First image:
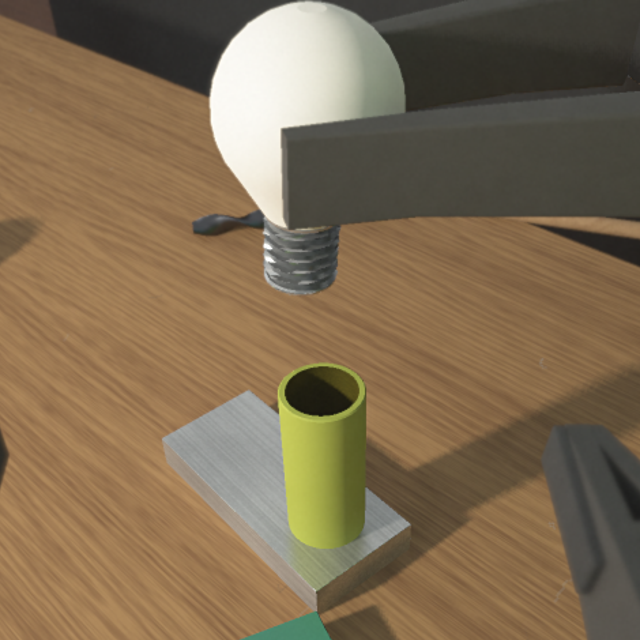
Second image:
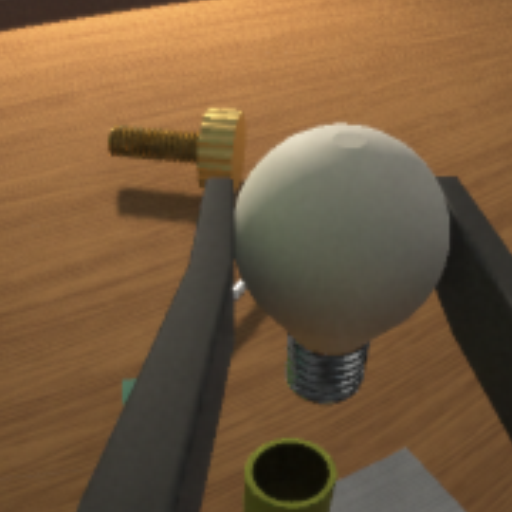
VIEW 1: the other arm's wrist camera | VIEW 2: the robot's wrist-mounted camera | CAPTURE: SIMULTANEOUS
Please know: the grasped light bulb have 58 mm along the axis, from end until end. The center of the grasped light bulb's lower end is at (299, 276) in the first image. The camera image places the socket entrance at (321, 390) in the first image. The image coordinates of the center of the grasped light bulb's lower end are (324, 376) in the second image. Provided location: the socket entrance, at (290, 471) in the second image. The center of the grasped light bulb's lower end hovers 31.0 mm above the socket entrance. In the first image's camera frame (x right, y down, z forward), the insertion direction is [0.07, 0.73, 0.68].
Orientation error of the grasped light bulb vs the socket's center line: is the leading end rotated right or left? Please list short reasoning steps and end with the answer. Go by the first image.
Leading end at (299, 276)
50 mm back along its center line: (309, 52)
If it were straight, that would be at (288, 52)
The difference has a component of 22.0 px right
At about 5.36 px/mm, that's 22.0 / 5.36 = 4.1 mm
Its tail end leans asin(4.1 / 50) = 5° that way, so its leading end points left
Final answer: left

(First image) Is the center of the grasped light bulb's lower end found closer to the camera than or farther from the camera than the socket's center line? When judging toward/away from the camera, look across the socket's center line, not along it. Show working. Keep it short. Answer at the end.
The first image: leading end at (299, 276), socket at (321, 390)
The second image: leading end at (324, 376), socket at (290, 471)
Let g be the gap along the axis, d the offset away from the first image's camera, and s the offset to the right in the first image
s ≈ -3.9 mm
In the first image it looks 26.2 mm out along the axis: 0.75 g + 0.67 d + 0.01 s = 26.2
In the second image it looks 4.8 mm across the axis (right is positive): 1.0 d - 0.06 s = 4.8
Solving: g = 30.9 mm, d = 4.6 mm
Final answer: farther
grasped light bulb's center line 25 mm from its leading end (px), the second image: (334, 291)
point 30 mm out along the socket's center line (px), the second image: (299, 389)
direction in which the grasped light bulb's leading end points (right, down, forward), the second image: [0.02, 0.89, 0.46]
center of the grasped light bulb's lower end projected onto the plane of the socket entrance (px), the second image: (312, 461)
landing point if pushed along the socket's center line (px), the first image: (305, 379)
